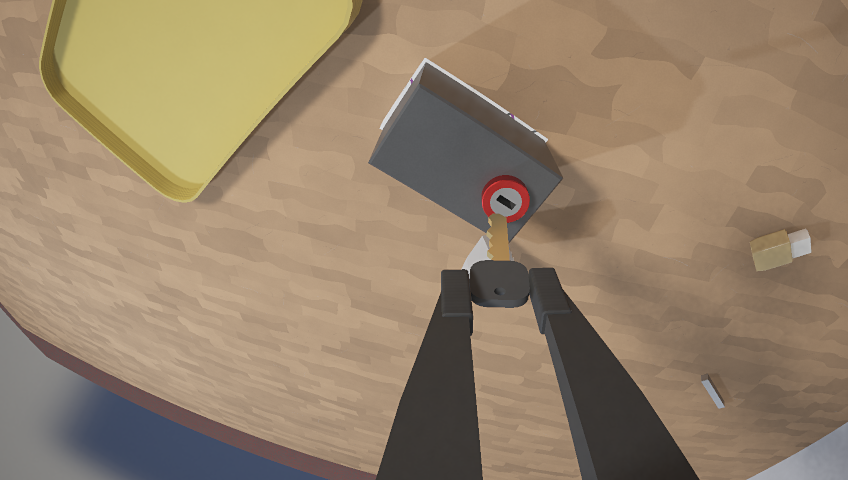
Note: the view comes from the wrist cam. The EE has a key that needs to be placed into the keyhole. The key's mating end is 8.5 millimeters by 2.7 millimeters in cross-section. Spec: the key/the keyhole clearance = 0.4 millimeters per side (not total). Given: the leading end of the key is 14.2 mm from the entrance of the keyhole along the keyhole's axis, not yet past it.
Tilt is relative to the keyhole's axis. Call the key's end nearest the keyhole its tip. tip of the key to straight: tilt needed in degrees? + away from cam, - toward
+5°
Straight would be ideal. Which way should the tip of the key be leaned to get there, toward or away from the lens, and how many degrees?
Away from the lens, 5°
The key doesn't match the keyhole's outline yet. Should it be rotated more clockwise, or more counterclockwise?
It should be rotated more clockwise.
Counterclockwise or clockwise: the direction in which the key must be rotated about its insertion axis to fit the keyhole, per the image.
clockwise
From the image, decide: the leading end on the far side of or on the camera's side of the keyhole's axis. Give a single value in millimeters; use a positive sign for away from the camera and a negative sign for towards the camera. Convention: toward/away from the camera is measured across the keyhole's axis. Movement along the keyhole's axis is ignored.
-2
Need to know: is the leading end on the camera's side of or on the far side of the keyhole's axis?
camera's side
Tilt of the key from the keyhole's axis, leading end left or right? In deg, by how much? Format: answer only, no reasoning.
right, 3°
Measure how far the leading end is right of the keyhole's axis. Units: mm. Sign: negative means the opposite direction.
-5
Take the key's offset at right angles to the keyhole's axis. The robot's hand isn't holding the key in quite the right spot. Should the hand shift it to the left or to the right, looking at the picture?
It should shift it to the right.
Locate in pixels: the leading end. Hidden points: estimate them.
(495, 216)
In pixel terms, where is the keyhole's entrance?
(506, 202)
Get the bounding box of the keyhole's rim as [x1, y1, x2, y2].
[495, 194, 516, 210]
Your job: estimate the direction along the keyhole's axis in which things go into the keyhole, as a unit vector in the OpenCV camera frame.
[0.06, -0.51, 0.86]
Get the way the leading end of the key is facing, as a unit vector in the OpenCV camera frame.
[0.09, -0.59, 0.80]
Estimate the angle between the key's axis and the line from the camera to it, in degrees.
34°
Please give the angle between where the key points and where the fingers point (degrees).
10°
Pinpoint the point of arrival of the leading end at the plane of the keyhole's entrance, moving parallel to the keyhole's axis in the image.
(493, 201)
